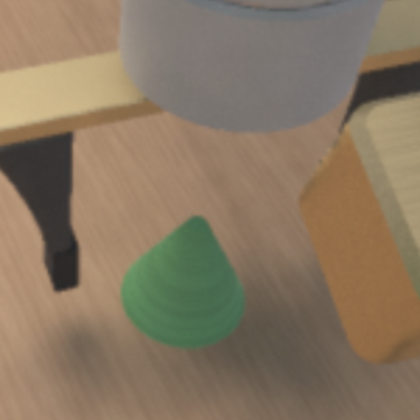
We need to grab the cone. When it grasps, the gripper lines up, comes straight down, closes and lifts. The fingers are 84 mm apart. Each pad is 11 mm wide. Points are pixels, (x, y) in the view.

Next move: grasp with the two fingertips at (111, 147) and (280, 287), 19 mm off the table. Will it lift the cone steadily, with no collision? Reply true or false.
false
